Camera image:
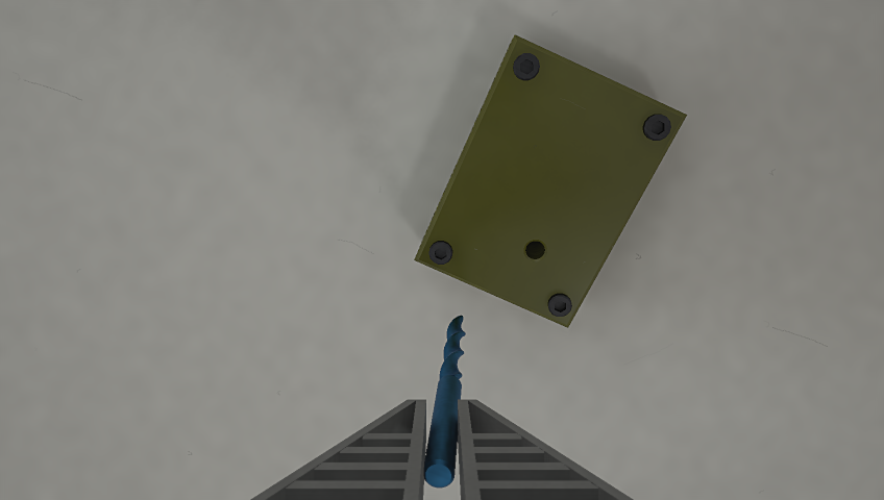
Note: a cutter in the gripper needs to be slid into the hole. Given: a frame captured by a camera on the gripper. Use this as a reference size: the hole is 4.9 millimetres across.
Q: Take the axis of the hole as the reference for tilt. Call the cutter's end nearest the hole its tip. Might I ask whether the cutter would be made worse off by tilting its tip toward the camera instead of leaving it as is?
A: No
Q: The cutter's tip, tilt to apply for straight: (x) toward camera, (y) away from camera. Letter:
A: x
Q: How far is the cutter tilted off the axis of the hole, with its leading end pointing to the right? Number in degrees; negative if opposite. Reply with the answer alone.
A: -1
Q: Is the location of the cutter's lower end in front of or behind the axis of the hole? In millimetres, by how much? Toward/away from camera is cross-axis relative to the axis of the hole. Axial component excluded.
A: 13.9 mm behind
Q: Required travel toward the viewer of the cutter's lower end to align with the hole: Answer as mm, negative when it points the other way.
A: 13.9
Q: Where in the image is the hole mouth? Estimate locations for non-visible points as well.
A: [535, 250]
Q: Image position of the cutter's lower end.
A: [457, 322]
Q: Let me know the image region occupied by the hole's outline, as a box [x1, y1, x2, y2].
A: [525, 241, 545, 259]
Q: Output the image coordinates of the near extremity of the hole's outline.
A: [535, 241]
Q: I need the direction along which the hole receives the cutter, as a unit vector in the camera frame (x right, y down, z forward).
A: [0.07, -0.28, 0.96]
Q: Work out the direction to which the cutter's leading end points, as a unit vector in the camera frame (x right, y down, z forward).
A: [0.07, -0.21, 0.97]
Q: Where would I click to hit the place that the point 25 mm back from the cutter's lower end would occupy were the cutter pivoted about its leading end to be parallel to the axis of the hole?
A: [451, 372]
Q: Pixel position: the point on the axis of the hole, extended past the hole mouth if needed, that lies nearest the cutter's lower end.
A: [539, 264]
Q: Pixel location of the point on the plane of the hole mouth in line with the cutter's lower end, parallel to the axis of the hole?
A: [459, 305]
